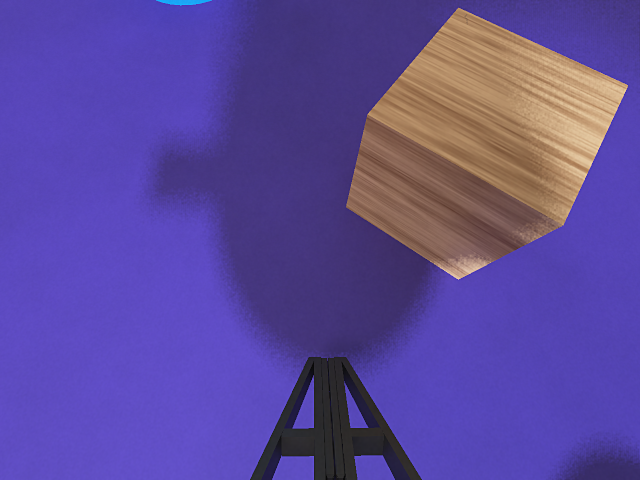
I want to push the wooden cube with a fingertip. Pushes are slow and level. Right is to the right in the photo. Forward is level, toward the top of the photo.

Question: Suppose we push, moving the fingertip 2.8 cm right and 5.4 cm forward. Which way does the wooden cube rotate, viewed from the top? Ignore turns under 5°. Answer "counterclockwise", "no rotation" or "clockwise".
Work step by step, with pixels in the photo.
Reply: The push goes from [327, 364] to [403, 201].
In the photo, it goes mostly up.
The center of mass is at [458, 158]. Projected to the push's height, it's at [439, 184].
The push's line passes left of the center of mass.
Pushing up, left of the center of mass, turns it clockwise.
Answer: clockwise

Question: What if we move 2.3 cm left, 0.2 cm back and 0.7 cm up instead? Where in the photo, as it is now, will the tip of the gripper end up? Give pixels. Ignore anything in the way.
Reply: [244, 373]
